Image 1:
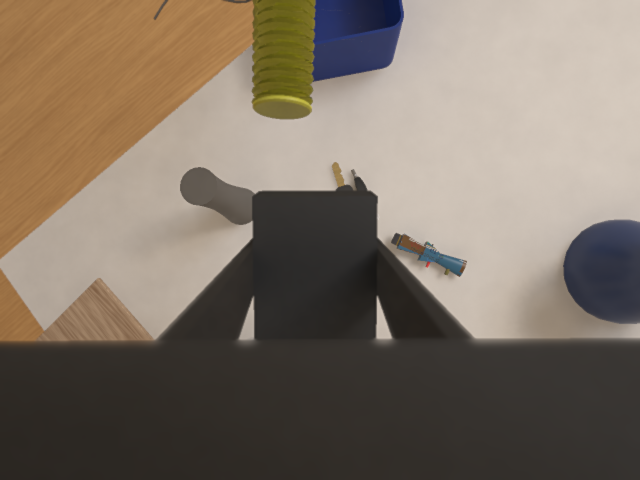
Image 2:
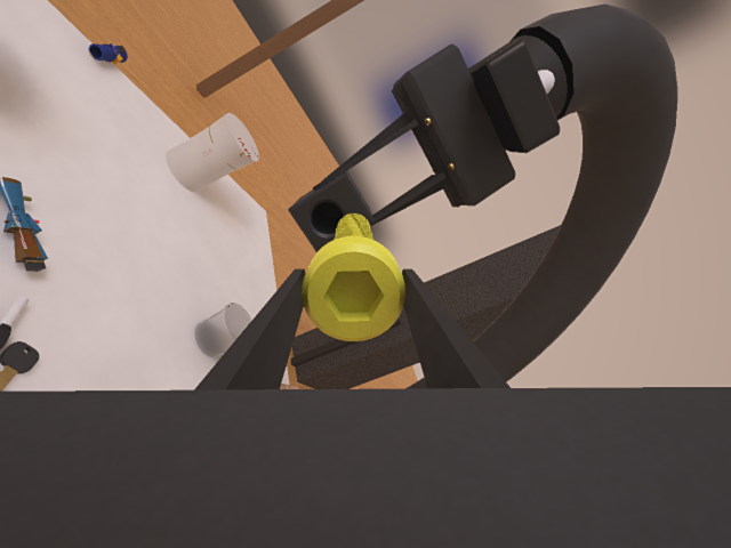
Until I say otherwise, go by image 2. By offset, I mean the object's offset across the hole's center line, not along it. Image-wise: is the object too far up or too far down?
Too far down

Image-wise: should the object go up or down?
Up

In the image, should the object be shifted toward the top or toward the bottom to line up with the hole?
Toward the top

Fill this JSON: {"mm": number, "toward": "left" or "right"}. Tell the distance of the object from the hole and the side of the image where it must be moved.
{"mm": 16.9, "toward": "left"}

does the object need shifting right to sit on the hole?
no

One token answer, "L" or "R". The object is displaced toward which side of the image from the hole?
R
